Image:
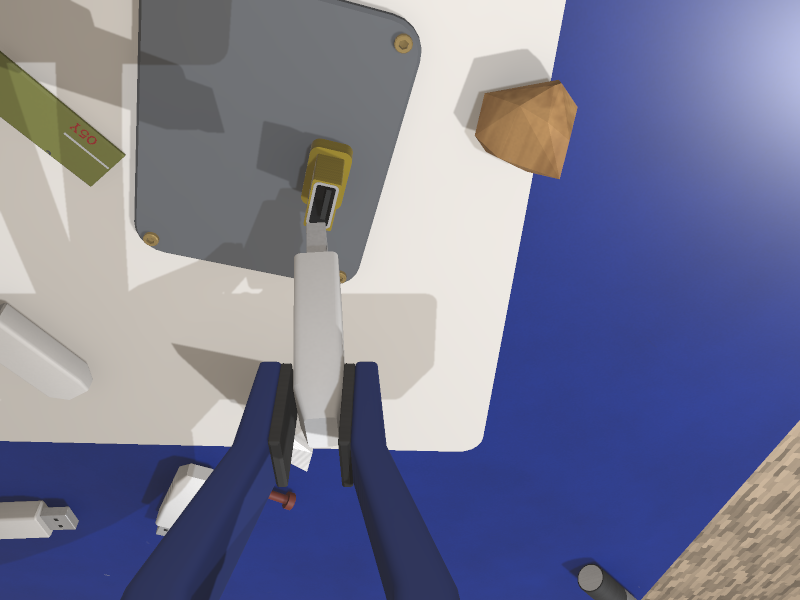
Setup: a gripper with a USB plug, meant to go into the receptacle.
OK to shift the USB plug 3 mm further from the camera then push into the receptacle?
No. Swing the USB plug's back end 6.6 degrees to the left and 5.9 degrees nearer to the camera, pivoting on its leading end. Twist it 15.0 degrees clockwise, as seen from its back end. Then make that move, and guide it straight in.
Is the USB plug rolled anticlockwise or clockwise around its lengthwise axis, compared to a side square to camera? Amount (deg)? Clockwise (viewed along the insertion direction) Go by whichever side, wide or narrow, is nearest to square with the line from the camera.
3.7 degrees anticlockwise
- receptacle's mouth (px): (322, 205)
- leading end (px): (317, 240)
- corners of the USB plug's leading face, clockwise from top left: (306, 222), (325, 221), (328, 257), (310, 258)
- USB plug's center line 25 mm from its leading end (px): (319, 319)
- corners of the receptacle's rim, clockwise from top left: (317, 184), (336, 188), (327, 226), (308, 222)
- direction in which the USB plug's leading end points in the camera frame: [-0.09, -0.75, 0.66]
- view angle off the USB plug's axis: 43.8 degrees
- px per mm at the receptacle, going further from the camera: 3.1
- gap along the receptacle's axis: 19 mm
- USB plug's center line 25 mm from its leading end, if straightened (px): (307, 310)
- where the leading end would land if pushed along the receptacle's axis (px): (324, 196)
